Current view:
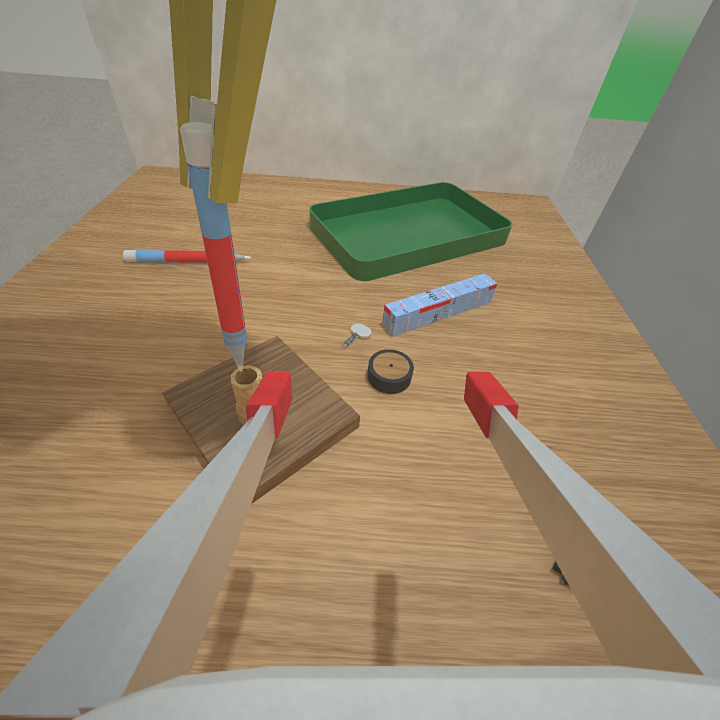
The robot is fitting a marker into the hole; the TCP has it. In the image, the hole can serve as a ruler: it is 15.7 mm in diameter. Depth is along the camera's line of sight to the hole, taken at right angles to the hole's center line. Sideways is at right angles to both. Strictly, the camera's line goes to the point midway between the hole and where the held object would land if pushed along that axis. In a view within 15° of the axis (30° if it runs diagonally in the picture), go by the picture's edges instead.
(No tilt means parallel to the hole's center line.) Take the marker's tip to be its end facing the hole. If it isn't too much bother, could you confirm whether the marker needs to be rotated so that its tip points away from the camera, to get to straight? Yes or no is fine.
Yes
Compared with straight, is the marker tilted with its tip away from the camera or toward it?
It's tilted with its tip toward the camera.
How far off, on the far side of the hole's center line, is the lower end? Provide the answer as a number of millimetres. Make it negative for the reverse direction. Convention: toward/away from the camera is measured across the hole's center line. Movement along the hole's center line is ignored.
-2.6
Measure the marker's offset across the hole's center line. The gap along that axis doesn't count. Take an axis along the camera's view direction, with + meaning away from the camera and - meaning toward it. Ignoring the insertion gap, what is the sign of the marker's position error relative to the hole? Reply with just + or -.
-
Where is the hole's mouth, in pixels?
(246, 376)
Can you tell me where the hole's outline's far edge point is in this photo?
(244, 368)
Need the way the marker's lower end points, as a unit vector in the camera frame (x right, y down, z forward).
[-0.09, 0.72, 0.69]
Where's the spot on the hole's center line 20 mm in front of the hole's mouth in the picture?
(241, 356)
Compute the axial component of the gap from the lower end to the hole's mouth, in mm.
9.4 mm
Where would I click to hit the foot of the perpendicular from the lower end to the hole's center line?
(243, 367)
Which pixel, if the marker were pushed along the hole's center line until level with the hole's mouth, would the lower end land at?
(243, 379)
